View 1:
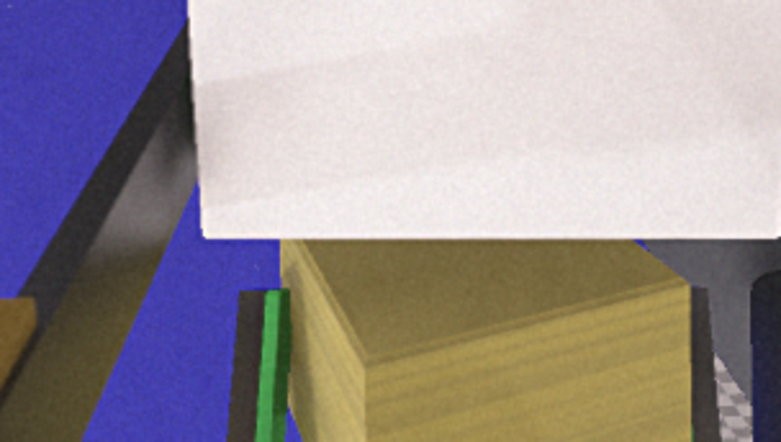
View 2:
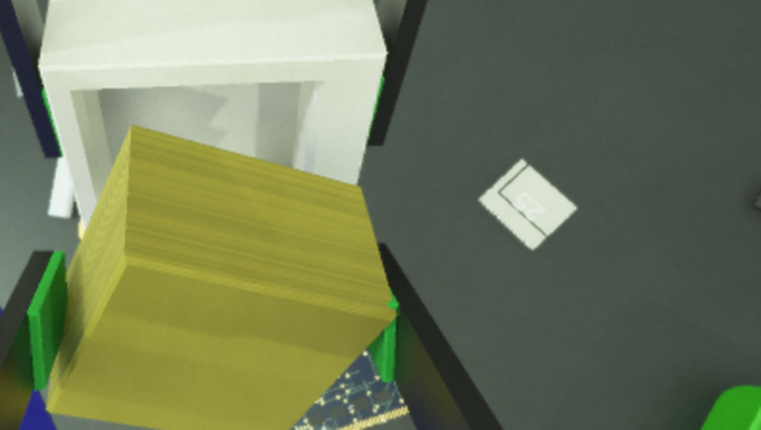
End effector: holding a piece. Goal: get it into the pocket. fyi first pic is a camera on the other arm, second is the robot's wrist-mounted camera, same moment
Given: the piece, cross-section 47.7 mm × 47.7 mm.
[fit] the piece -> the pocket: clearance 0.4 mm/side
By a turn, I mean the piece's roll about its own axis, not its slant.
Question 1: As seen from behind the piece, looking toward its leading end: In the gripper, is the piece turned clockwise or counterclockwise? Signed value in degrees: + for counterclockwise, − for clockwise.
-22
